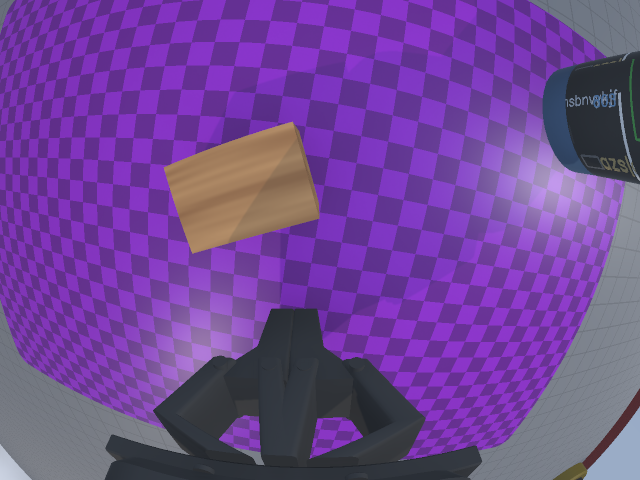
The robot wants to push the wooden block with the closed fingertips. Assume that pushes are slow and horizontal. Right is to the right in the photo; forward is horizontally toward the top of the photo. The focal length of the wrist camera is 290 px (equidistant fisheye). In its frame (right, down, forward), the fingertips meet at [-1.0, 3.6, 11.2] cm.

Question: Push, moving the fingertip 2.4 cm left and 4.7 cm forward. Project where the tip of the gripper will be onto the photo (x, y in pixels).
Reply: [223, 215]

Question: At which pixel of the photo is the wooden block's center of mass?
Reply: [248, 185]

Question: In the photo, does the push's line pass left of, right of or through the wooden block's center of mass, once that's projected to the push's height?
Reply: Left of it

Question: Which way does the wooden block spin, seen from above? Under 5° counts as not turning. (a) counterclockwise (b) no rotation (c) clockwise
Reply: c

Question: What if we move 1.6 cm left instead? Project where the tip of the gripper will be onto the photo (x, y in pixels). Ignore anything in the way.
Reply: [256, 329]

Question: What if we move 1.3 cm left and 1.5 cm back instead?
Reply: [267, 358]

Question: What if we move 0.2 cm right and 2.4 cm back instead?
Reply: [302, 374]
